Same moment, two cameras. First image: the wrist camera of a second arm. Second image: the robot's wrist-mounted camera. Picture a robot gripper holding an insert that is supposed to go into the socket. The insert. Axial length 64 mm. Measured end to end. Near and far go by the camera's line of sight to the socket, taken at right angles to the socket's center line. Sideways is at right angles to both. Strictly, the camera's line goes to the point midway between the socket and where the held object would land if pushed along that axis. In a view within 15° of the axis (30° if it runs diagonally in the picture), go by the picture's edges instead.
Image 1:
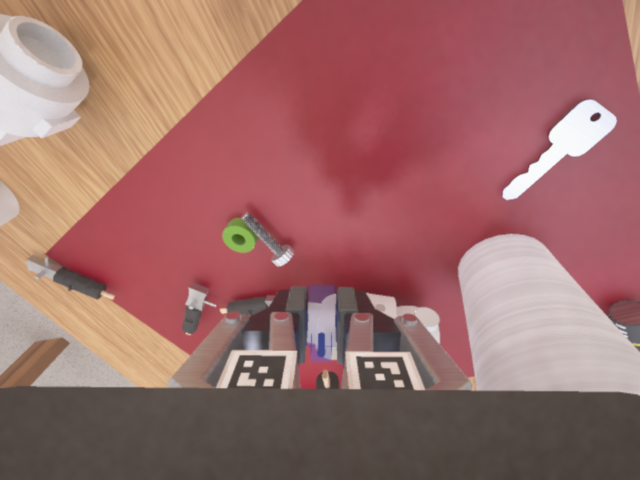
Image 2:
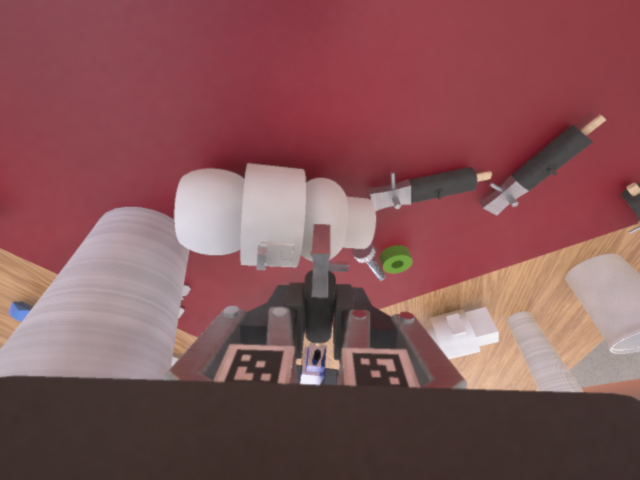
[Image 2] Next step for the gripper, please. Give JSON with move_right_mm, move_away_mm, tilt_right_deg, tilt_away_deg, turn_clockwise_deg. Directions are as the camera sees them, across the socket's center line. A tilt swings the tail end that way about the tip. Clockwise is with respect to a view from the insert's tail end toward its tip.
{"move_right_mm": 2.2, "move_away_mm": -0.3, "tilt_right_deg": 10, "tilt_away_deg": -7, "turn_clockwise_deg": 2}
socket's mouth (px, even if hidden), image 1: [321, 351]
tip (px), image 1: [325, 374]
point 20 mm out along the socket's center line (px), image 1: [320, 380]
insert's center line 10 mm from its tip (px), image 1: [327, 383]
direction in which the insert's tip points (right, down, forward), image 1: [-0.11, -0.76, -0.64]
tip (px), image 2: [318, 341]
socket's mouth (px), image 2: [317, 354]
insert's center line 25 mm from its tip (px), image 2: [319, 310]
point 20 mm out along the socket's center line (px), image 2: [323, 341]
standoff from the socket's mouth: 16.9 mm
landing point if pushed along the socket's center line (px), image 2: [313, 352]
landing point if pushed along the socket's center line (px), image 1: [325, 350]
